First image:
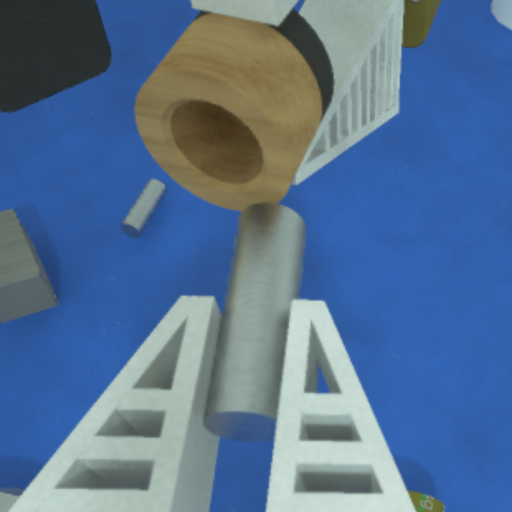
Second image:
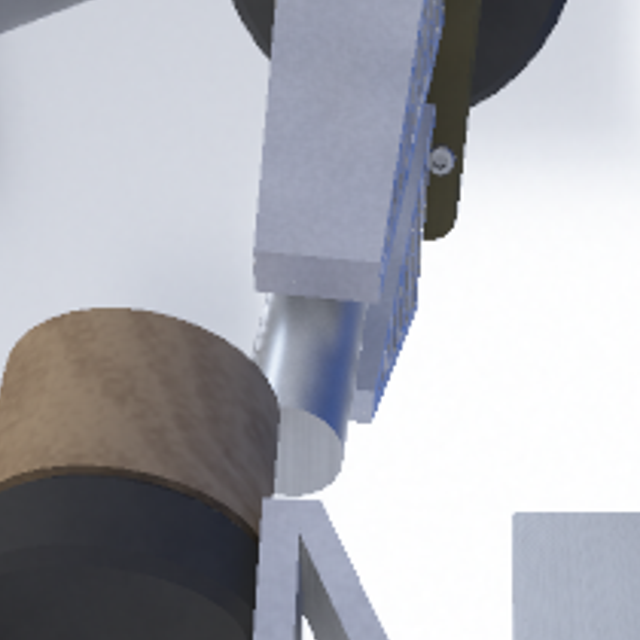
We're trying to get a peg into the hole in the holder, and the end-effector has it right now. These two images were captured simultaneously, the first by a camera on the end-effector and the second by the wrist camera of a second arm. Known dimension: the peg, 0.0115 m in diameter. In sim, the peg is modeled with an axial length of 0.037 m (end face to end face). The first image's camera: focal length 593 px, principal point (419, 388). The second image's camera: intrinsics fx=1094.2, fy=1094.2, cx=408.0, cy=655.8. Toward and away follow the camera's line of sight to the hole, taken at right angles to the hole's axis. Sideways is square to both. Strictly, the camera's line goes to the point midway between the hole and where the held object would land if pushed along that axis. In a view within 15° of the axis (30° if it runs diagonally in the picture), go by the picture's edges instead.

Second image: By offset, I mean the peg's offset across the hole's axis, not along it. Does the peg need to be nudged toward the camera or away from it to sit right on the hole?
Toward it

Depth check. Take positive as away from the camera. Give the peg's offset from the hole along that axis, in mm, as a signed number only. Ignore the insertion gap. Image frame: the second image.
+6

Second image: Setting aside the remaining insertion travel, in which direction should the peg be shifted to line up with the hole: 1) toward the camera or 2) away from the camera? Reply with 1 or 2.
1

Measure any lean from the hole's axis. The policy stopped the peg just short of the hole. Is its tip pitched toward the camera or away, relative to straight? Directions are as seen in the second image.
Its tip is pitched toward the camera.

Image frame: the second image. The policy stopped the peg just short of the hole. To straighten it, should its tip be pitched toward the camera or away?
Its tip should be pitched away from the camera.

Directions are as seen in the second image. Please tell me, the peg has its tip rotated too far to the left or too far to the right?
Too far to the left.

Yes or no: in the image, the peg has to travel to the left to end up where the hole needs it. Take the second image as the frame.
Yes
